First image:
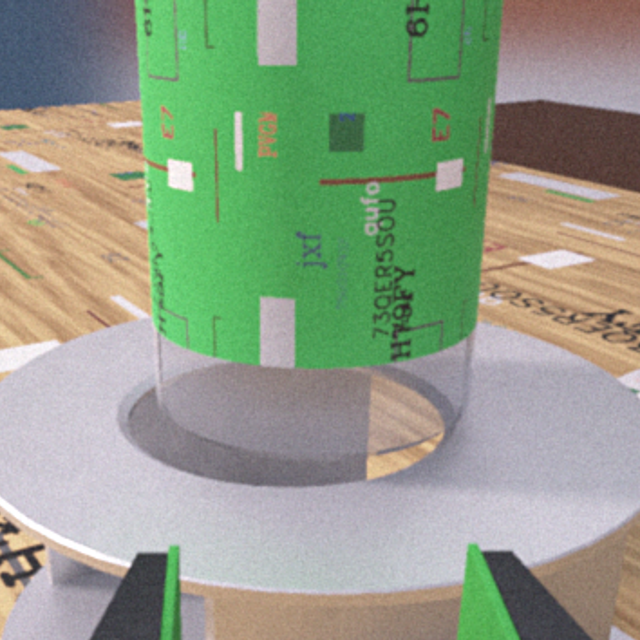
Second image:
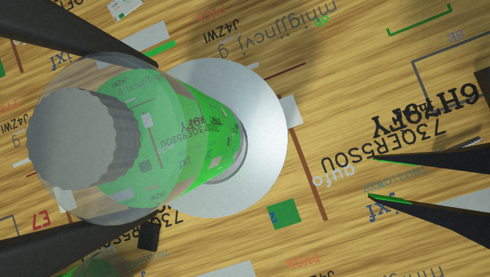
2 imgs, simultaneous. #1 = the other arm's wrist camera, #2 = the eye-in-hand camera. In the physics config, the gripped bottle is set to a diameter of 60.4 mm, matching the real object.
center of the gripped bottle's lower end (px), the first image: (312, 398)
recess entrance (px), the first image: (285, 408)
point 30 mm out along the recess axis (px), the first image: (287, 257)
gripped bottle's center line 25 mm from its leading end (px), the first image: (313, 273)
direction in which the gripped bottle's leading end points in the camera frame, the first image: [0.01, 0.92, 0.40]
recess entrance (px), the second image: (208, 144)
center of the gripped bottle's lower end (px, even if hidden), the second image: (207, 137)
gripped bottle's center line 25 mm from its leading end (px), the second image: (196, 138)
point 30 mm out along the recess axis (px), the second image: (195, 145)
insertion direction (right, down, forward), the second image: [0.14, 0.00, 0.99]
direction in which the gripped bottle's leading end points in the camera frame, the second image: [0.16, 0.00, 0.99]
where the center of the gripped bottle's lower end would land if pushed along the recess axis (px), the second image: (208, 137)
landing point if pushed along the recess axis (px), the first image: (311, 406)
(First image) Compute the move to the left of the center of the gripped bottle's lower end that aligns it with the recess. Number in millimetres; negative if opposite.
+5
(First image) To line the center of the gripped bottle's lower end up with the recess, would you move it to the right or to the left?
left
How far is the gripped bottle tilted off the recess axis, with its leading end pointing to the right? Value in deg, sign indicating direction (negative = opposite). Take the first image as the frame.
0
